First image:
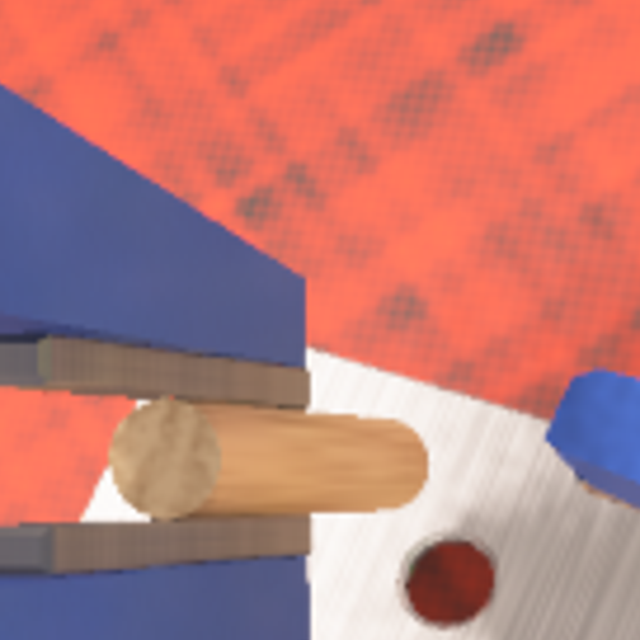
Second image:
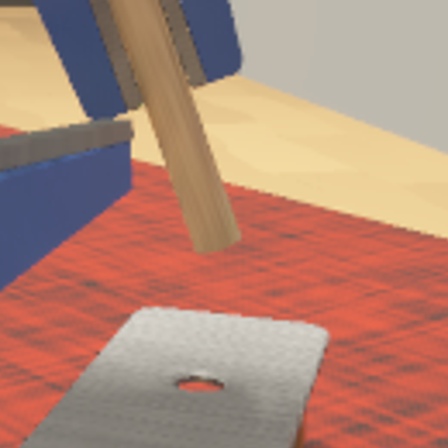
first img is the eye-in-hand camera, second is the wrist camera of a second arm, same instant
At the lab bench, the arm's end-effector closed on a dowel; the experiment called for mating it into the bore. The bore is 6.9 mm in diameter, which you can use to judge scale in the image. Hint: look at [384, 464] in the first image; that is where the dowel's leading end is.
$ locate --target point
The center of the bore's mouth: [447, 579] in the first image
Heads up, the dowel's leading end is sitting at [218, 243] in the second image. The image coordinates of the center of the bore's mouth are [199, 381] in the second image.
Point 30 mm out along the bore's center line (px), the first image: [337, 429]
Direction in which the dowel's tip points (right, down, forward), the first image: [0.33, 0.02, 0.94]
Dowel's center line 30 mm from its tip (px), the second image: [145, 34]
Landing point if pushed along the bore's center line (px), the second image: [213, 381]
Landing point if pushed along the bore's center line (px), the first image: [449, 555]

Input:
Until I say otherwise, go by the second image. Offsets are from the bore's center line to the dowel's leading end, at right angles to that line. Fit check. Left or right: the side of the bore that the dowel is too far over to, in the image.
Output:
Right

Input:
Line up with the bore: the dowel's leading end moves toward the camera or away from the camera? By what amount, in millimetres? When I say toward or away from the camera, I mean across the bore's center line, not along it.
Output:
0 mm

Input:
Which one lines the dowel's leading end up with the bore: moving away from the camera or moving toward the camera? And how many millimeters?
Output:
0 mm

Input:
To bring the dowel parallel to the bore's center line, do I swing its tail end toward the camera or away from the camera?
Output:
Away

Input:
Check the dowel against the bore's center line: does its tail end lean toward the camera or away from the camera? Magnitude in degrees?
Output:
Toward, 2°
